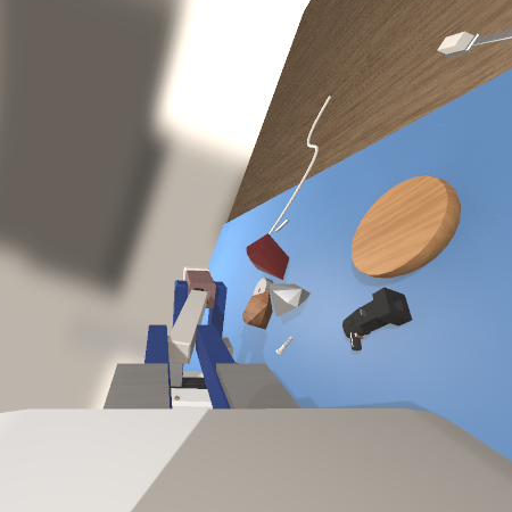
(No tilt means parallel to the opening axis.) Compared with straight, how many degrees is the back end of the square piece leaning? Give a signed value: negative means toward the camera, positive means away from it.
-5.2°
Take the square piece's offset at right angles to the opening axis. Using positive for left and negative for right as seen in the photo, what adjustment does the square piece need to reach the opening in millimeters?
-3 mm
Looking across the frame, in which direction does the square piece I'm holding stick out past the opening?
To the left.
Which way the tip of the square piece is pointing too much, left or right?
It points too much to the right.
